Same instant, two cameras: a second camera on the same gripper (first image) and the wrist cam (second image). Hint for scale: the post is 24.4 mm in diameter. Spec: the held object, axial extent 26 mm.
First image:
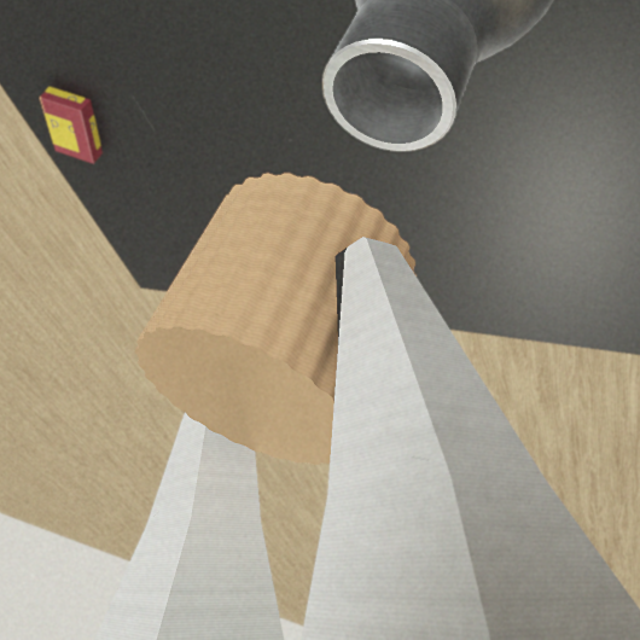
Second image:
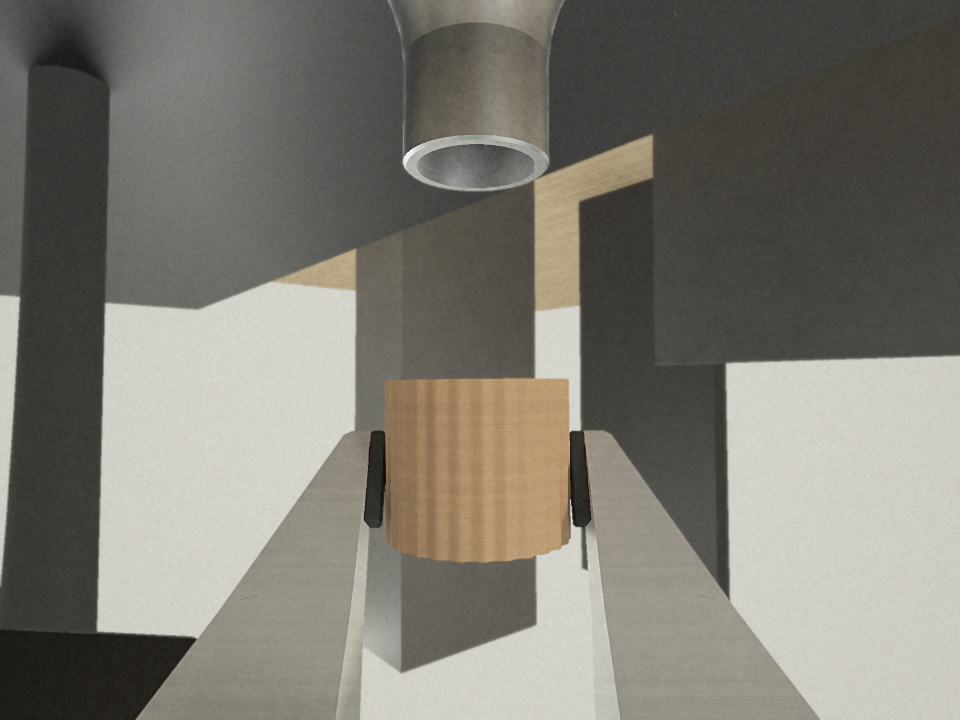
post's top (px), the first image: (386, 100)
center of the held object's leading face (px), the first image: (315, 249)
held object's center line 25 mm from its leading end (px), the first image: (244, 397)
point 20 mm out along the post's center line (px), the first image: (350, 177)
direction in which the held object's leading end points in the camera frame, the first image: [0.38, -0.71, 0.60]
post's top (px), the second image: (476, 168)
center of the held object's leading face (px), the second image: (476, 379)
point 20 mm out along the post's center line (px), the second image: (476, 286)
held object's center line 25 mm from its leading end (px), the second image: (478, 531)
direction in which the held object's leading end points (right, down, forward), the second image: [-0.01, -1.00, 0.03]
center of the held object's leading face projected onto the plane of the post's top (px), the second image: (476, 168)
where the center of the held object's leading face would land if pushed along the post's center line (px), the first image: (385, 100)

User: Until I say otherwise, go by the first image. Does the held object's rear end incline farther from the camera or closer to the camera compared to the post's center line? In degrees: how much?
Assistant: farther, 0.3 deg
